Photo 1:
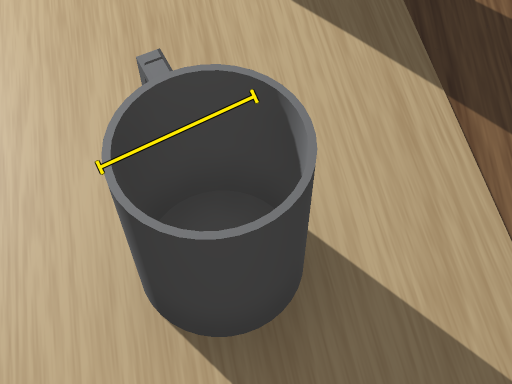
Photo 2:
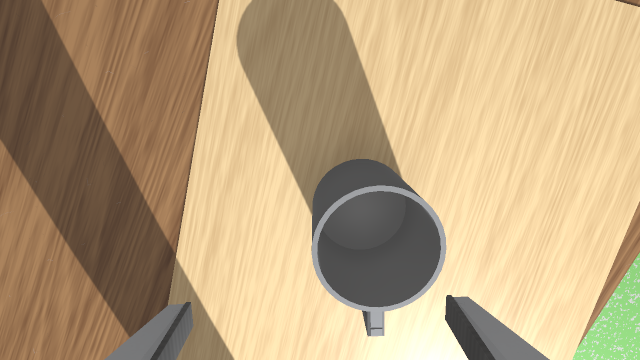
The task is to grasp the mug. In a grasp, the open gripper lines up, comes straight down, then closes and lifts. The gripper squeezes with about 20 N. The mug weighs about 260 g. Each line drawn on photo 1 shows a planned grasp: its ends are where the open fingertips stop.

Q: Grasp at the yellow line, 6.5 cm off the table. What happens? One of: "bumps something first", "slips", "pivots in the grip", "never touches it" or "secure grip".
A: secure grip
